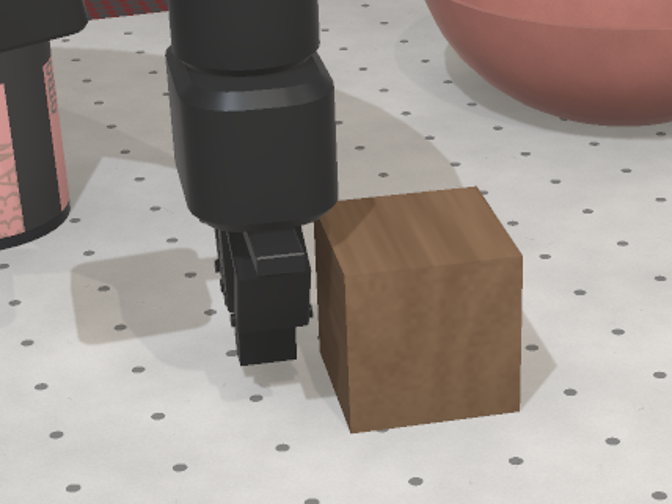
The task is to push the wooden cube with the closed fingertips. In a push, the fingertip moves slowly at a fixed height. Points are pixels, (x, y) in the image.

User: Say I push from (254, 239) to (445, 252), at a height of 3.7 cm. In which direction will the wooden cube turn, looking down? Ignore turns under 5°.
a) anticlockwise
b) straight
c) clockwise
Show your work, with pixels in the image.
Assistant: In the image, it goes mostly right.
The center of mass is at (415, 306). Projected to the push's height, it's at (415, 279).
The push's line passes above the center of mass.
Pushing right, above the center of mass, turns it clockwise.
Answer: c
